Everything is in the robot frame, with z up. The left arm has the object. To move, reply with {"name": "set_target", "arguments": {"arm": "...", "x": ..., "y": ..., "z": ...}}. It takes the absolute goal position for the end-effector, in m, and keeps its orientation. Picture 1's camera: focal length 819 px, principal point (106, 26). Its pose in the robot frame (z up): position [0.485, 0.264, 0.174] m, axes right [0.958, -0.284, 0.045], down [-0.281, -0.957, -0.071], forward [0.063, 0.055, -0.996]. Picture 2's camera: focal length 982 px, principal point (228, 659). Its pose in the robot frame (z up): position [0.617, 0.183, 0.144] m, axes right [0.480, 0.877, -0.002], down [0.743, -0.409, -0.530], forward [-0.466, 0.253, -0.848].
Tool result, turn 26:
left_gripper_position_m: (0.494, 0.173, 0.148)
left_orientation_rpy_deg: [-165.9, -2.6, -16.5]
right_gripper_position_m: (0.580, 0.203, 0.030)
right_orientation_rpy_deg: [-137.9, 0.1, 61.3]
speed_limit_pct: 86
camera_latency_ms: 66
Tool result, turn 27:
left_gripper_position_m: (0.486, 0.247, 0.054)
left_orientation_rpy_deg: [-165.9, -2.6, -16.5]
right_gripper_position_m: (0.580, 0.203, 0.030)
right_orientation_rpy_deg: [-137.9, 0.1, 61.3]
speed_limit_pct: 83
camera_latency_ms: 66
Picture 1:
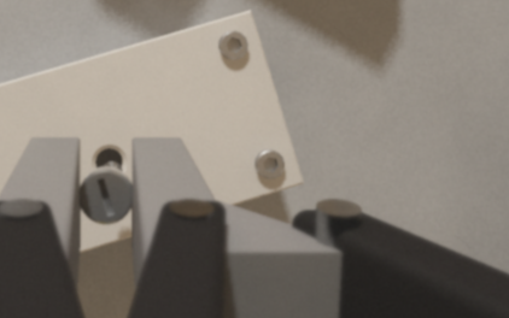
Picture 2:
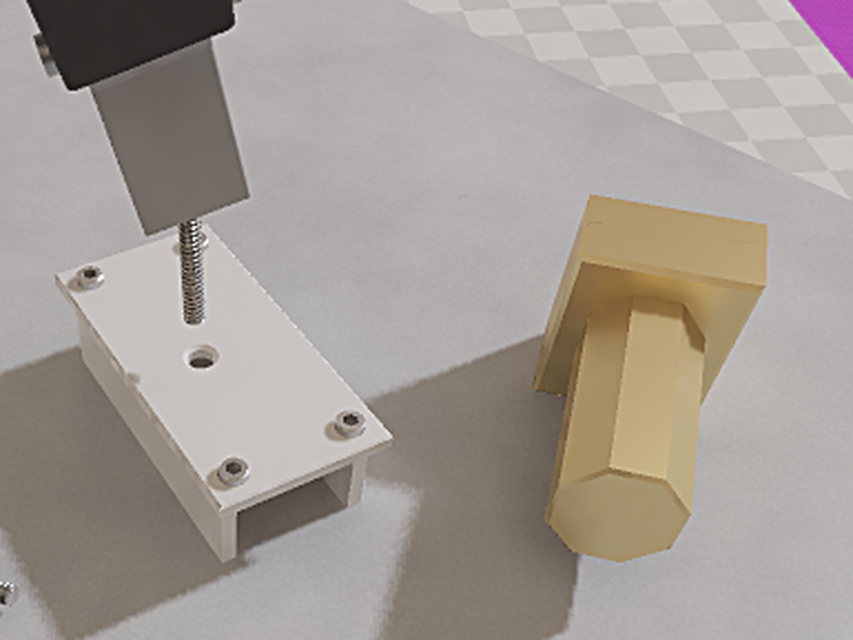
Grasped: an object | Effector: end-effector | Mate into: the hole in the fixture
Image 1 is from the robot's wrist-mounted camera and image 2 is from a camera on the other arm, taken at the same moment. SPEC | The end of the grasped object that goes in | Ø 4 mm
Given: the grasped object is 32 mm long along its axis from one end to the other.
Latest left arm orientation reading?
[-165.9, -2.6, -16.5]

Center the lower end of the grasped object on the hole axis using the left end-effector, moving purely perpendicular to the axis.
{"name": "set_target", "arguments": {"arm": "left", "x": 0.486, "y": 0.248, "z": 0.054}}

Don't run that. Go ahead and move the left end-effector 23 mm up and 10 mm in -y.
{"name": "set_target", "arguments": {"arm": "left", "x": 0.486, "y": 0.237, "z": 0.077}}

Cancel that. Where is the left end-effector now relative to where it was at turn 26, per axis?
(-0.008, 0.074, -0.094)
